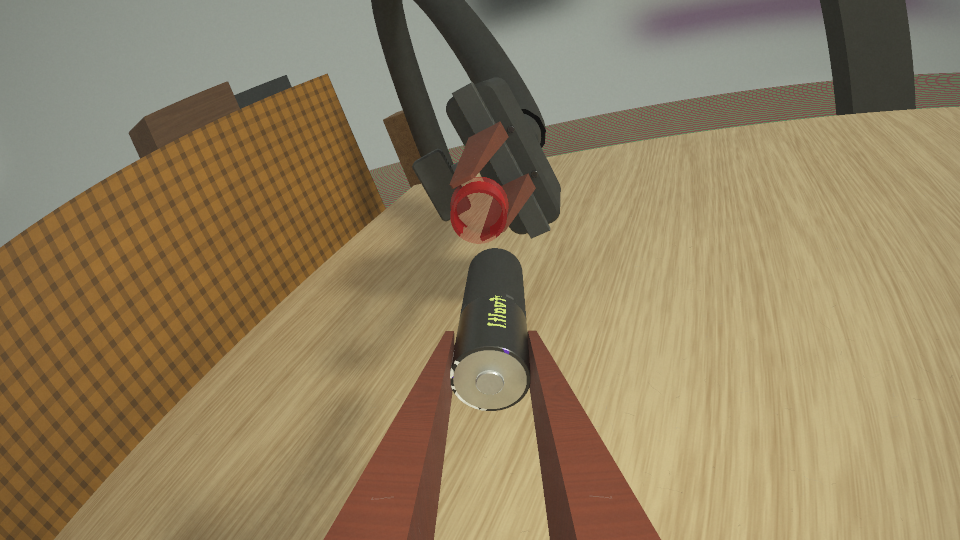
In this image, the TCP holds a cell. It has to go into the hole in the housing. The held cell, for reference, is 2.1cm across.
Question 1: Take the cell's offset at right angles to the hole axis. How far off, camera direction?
15 mm too far from the camera.
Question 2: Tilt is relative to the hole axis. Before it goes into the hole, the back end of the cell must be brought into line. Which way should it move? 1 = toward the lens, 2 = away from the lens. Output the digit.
1
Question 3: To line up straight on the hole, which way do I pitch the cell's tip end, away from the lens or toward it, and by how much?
Away from the lens, 2°
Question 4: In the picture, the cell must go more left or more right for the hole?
More left
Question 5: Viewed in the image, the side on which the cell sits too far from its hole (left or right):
Right
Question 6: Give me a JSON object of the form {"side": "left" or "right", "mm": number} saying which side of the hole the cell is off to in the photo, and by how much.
{"side": "right", "mm": 7}
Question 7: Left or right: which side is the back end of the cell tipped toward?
Left
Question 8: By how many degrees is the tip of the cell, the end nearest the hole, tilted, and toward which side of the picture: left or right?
2° to the right
